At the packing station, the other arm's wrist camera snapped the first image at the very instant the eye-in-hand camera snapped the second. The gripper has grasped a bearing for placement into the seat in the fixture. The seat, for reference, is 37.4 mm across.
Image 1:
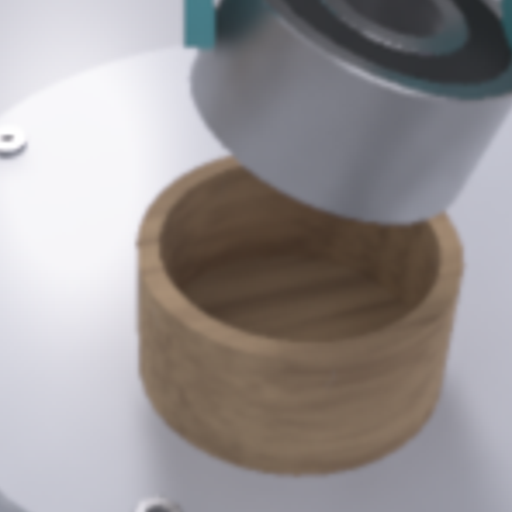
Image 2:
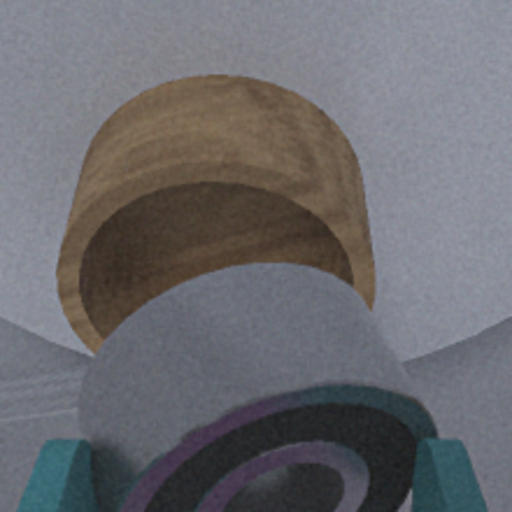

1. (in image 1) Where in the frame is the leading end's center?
(329, 120)

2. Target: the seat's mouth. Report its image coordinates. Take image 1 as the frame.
(299, 244)

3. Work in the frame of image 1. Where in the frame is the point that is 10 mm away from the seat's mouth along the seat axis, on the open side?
(303, 184)

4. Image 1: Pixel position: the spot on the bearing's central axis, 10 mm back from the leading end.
(361, 57)

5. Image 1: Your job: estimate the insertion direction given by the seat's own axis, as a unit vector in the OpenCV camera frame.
[-0.01, 0.78, 0.63]

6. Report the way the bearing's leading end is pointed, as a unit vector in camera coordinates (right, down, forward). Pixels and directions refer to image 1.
[-0.32, 0.72, 0.61]

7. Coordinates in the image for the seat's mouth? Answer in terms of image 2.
(216, 292)

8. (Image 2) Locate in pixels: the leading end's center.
(232, 382)

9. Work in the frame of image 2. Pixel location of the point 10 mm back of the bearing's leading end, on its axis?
(258, 447)

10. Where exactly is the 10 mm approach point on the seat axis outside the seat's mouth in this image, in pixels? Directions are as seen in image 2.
(213, 345)

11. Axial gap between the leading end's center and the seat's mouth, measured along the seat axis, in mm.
18.4 mm

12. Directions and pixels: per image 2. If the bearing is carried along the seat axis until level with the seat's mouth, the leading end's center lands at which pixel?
(236, 280)

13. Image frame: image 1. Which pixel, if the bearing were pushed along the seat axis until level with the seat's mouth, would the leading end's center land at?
(318, 233)

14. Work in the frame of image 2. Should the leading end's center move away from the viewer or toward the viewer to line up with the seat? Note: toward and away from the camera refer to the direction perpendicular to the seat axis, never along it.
away

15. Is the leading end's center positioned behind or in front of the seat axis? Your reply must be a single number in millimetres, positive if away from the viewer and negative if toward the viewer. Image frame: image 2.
-2.4

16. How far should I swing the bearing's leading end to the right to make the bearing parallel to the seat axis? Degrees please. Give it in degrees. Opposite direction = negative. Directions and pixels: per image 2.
+18

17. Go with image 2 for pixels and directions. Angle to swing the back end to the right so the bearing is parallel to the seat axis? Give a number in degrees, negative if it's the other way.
-18

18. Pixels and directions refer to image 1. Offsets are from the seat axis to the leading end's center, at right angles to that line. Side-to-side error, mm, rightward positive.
2.5 mm

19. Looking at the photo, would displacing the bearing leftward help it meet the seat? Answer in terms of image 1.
Yes
